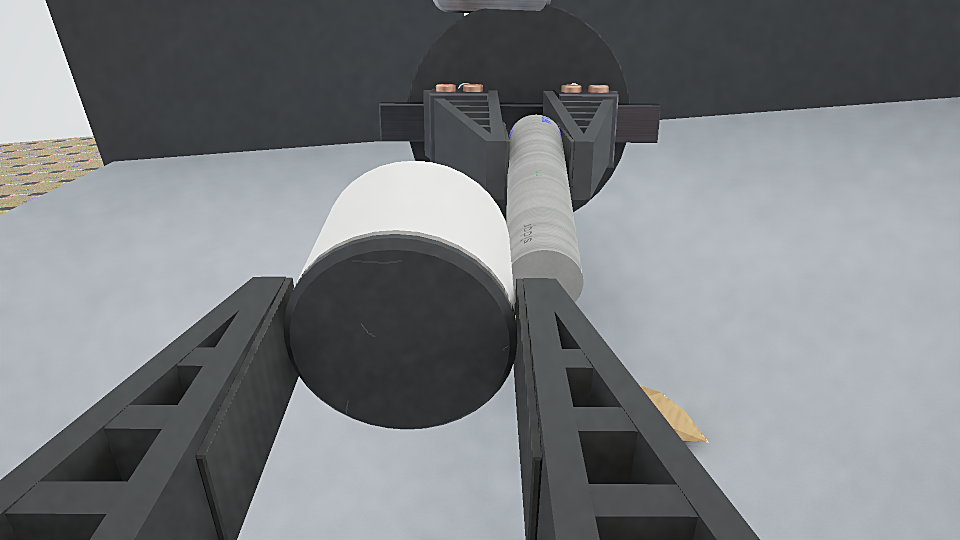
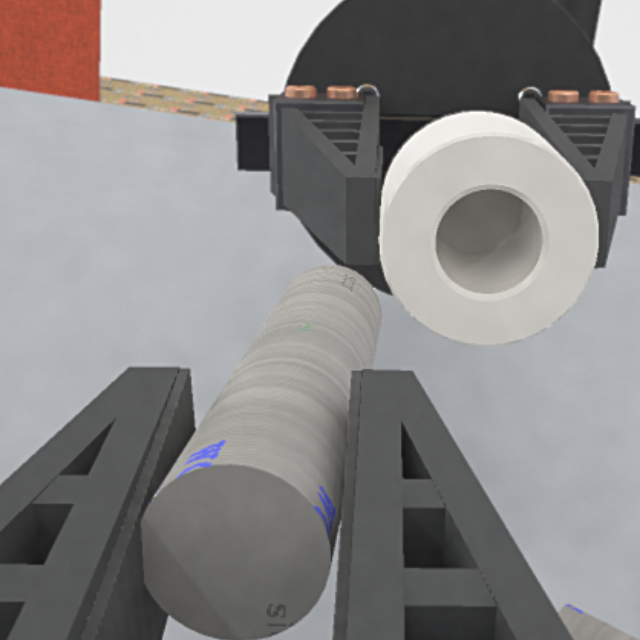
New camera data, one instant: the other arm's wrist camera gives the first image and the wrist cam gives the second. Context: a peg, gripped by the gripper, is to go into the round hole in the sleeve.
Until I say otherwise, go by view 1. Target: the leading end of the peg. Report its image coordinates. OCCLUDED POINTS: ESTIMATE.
(543, 283)

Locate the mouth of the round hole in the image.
(418, 247)

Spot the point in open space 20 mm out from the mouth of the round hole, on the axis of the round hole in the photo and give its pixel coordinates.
(427, 193)

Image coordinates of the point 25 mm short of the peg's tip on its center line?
(539, 210)

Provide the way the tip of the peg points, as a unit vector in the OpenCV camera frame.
[-0.05, 0.54, -0.84]

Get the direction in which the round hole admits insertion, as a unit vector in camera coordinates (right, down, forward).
[0.00, 0.49, -0.87]

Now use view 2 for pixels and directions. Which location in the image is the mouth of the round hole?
(489, 243)

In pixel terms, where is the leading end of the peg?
(330, 315)

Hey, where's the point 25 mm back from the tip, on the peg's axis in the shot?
(304, 379)

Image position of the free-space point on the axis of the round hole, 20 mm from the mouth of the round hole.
(507, 289)

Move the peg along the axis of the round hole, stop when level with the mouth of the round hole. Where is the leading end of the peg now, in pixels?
(332, 306)

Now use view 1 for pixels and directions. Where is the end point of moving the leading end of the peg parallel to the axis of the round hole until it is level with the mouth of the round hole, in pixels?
(545, 295)

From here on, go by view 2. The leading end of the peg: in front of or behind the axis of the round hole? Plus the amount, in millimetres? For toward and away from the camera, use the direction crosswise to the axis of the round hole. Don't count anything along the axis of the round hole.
6.5 mm behind

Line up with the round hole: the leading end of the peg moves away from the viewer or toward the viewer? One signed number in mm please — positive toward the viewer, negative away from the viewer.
+6.5

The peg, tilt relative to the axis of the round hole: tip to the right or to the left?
right

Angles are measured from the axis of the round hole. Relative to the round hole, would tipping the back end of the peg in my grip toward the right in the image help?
Yes

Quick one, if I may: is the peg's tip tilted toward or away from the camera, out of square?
Away

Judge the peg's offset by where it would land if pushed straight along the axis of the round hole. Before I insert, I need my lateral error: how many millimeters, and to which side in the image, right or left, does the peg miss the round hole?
19.8 mm, left

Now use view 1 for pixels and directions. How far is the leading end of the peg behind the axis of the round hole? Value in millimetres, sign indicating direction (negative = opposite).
+8.5

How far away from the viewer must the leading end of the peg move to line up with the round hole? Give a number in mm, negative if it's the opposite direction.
-8.5
